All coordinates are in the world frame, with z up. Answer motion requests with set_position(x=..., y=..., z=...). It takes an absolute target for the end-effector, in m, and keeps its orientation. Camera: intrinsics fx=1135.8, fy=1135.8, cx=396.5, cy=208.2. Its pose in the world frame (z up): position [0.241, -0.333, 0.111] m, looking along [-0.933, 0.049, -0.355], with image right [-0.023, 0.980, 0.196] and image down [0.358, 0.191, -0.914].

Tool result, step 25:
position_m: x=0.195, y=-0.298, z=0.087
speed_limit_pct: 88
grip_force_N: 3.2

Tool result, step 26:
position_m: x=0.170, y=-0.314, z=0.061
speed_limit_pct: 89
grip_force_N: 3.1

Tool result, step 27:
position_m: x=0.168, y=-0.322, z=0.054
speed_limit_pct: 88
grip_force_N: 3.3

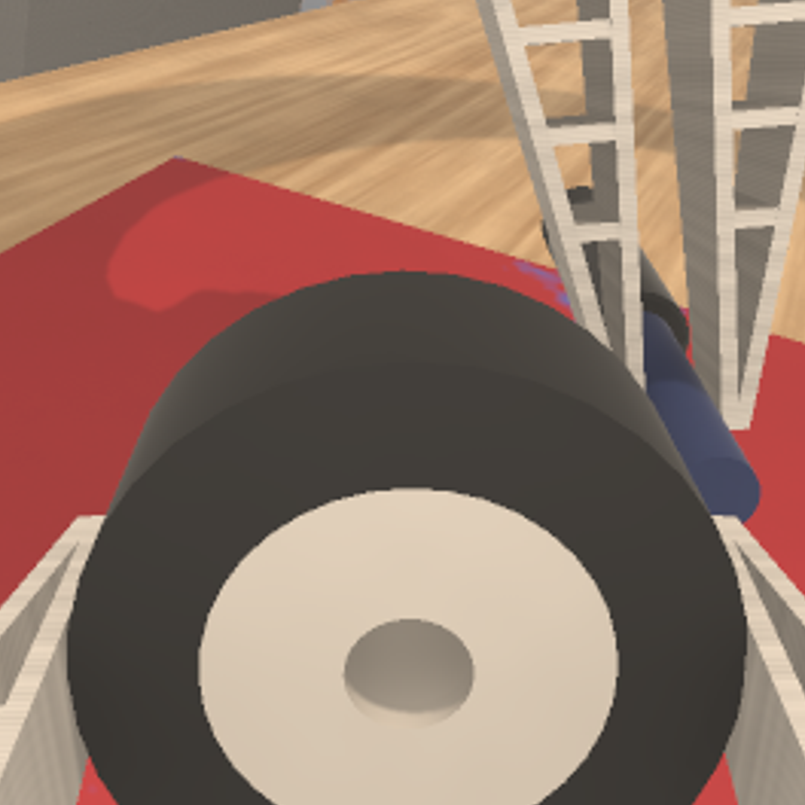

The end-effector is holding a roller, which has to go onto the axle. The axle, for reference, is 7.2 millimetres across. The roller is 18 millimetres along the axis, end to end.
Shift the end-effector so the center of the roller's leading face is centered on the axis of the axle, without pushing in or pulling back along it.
set_position(x=0.167, y=-0.296, z=0.060)

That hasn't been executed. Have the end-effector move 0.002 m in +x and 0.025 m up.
set_position(x=0.170, y=-0.322, z=0.079)
